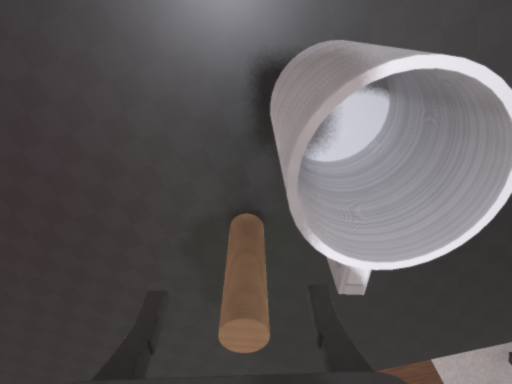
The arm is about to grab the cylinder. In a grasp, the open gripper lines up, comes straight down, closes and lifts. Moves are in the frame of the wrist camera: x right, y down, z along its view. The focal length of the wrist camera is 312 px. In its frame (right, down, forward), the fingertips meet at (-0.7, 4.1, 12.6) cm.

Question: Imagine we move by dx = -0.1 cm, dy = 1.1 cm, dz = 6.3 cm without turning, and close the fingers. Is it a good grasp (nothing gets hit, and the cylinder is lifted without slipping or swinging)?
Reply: Yes
